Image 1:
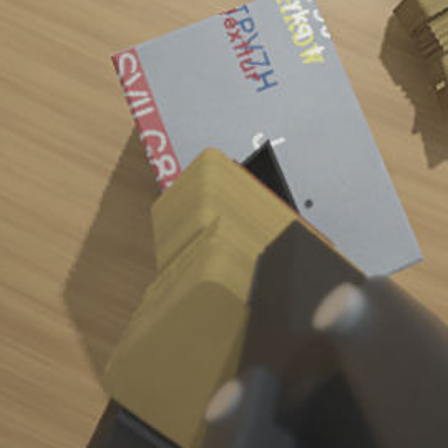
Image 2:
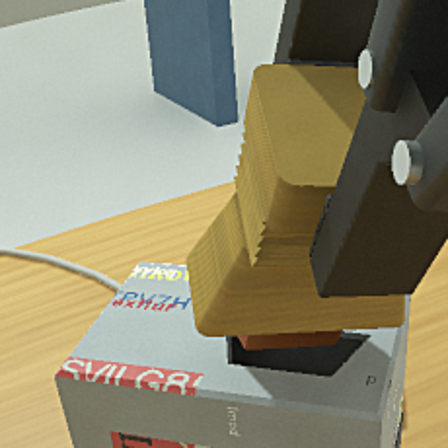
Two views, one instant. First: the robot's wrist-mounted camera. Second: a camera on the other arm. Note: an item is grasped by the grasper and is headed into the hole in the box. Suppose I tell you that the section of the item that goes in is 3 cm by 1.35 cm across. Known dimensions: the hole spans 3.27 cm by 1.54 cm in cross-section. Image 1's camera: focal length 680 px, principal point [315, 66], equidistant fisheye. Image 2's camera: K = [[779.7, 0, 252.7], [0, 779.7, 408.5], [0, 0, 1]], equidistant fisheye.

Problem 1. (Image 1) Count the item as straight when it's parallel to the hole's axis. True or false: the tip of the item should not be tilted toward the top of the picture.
True

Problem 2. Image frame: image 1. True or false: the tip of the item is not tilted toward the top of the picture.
False

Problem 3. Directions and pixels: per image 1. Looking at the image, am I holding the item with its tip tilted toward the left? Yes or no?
No

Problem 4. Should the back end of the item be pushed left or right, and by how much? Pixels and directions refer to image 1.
Right, 10°

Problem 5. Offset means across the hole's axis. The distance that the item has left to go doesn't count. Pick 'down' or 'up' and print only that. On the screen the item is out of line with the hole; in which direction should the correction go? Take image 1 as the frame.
down

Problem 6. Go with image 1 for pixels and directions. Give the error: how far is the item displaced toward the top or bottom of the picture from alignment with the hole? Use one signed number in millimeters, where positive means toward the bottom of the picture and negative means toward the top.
-0.6 mm

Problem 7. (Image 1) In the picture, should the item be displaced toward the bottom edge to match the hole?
Yes

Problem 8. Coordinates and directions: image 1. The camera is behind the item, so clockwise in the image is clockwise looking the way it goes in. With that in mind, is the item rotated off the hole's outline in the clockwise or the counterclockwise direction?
It's rotated off in the counterclockwise direction.
